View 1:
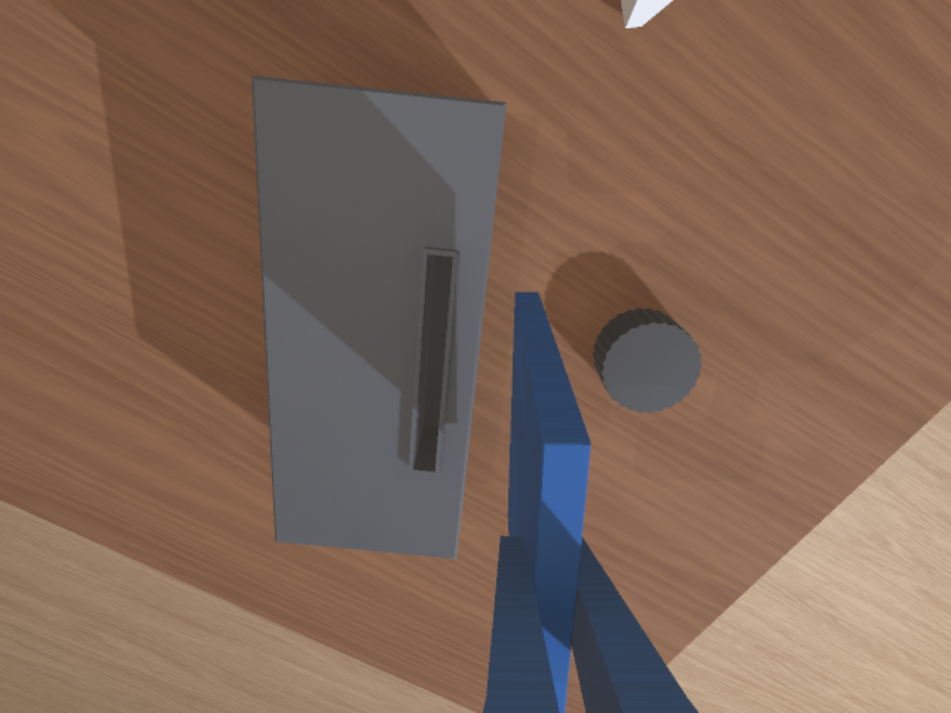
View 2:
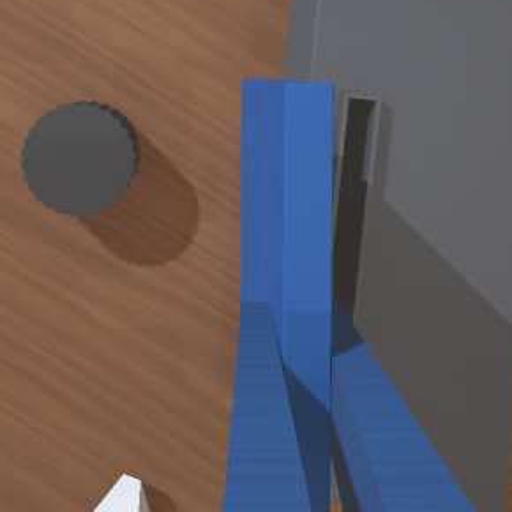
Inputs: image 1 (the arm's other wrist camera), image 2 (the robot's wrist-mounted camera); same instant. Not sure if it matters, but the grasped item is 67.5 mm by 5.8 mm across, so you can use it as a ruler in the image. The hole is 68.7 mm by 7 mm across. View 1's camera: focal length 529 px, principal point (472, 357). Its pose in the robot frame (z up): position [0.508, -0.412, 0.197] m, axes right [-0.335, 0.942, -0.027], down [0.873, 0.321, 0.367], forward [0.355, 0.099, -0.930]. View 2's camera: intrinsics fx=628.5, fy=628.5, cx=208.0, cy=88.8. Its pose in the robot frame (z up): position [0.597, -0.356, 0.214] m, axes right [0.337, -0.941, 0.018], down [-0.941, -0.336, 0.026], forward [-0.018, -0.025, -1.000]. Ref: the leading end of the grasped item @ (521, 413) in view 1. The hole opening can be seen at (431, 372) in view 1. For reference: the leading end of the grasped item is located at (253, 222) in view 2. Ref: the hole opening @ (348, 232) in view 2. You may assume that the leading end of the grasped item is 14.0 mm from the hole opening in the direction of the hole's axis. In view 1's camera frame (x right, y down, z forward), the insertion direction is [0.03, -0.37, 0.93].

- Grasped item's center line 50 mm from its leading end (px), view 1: (537, 539)
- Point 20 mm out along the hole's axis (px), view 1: (423, 402)
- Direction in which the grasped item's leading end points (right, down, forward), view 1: [0.03, -0.37, 0.93]
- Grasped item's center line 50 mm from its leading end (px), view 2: (282, 299)
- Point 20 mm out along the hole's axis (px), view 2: (370, 254)
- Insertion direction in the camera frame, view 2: [-0.02, -0.03, 1.00]
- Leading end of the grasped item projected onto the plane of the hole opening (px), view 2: (248, 209)
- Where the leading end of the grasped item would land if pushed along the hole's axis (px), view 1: (518, 391)
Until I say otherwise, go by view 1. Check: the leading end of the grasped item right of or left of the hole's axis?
Right
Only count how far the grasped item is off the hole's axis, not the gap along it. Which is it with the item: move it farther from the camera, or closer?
Move it closer to the camera, 5 mm.
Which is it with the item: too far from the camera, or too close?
Too far from the camera, 5 mm.
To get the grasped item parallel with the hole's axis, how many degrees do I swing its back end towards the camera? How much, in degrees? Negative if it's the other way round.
0
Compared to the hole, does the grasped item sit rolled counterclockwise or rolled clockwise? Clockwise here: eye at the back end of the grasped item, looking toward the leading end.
Counterclockwise
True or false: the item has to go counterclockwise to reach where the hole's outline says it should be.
False.
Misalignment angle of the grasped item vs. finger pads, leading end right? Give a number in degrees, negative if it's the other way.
1
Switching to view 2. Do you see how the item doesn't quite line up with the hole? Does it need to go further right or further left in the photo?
It needs to go further right.
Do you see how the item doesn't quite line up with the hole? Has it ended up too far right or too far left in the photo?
It's ended up too far left.
